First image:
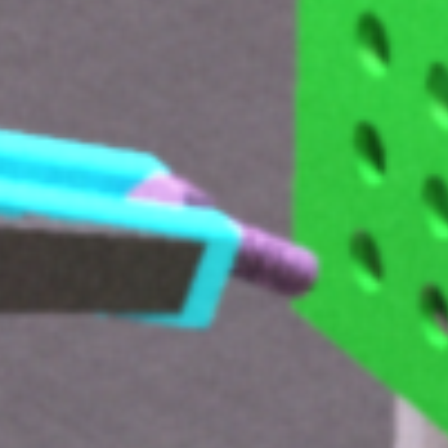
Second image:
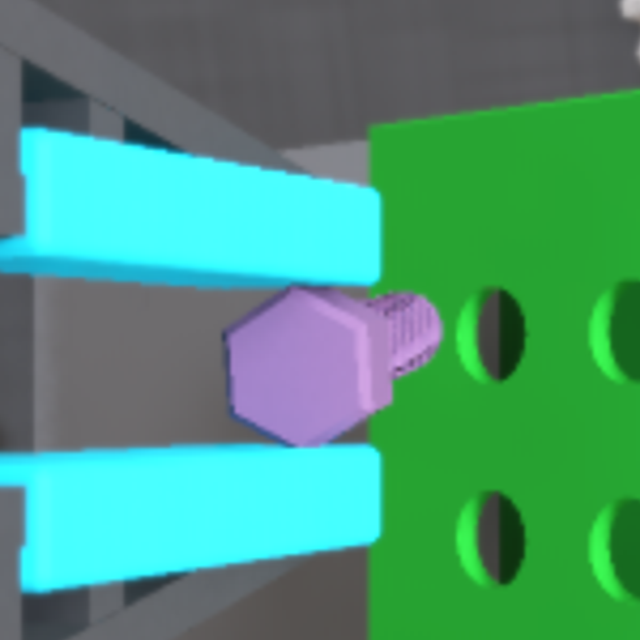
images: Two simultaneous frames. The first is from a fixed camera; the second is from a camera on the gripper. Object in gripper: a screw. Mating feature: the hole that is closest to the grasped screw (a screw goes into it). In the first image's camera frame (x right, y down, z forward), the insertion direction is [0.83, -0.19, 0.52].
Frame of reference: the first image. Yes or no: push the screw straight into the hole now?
No. Tilt the screw's tail end 24 degrees down in the image and 25 degrees away from the camera, pivoting on its tip. Then slide it straight in.
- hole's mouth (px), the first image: x=365, y=259
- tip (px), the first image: x=300, y=275
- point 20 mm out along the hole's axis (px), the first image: x=219, y=297
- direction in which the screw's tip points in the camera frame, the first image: [0.59, 0.30, 0.75]
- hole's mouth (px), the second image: x=491, y=335
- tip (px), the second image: x=404, y=330
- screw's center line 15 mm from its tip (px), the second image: x=348, y=351
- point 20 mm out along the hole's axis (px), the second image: x=286, y=330
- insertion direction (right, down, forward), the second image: [0.73, 0.00, 0.69]
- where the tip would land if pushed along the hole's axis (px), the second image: x=490, y=332
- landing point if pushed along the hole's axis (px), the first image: x=365, y=259
